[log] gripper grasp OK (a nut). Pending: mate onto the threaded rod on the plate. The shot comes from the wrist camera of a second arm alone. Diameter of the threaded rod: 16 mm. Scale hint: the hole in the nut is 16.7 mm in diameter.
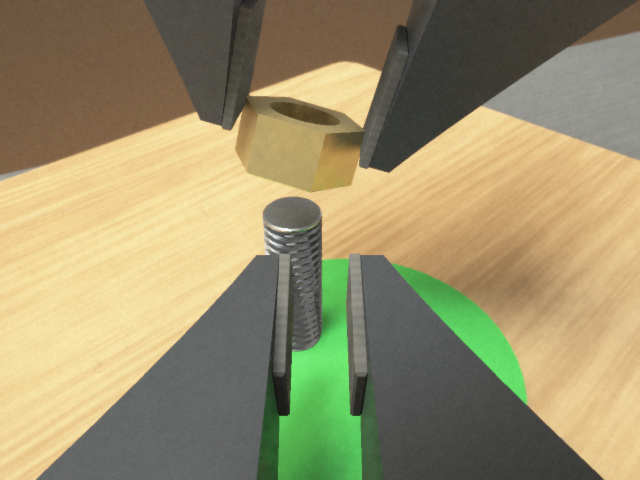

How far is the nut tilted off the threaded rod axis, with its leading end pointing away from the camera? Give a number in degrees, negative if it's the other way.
-12
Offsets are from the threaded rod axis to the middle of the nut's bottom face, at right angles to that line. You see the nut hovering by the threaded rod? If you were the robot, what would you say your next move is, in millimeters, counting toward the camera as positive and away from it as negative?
-0.7 mm
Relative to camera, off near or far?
Near
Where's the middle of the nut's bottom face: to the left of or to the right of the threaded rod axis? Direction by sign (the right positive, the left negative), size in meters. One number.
0.0004
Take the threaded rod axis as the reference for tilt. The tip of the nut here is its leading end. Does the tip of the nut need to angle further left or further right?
Further right
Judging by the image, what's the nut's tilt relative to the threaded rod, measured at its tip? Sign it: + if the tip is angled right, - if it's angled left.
-15°
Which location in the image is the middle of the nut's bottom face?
(292, 168)
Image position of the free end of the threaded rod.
(292, 211)
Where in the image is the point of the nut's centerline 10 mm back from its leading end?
(301, 128)
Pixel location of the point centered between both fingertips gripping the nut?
(300, 131)
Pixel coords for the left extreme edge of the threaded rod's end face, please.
(263, 212)
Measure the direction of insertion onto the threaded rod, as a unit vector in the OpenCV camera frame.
[0.00, 0.79, 0.62]
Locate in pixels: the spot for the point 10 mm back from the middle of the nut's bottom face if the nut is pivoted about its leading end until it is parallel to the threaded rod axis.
(290, 130)
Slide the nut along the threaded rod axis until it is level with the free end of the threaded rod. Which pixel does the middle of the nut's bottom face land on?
(293, 213)
